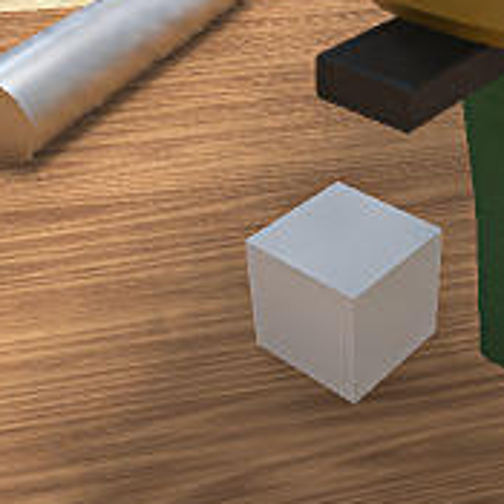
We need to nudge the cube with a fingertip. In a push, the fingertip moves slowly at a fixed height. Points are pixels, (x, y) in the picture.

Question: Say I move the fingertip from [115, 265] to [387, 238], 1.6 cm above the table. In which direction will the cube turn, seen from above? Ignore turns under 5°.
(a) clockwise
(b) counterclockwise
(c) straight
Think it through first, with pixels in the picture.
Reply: In the picture, it goes mostly right.
The center of mass is at [346, 288]. Projected to the push's height, it's at [345, 282].
The push's line passes above the center of mass.
Pushing right, above the center of mass, turns it clockwise.
Answer: a
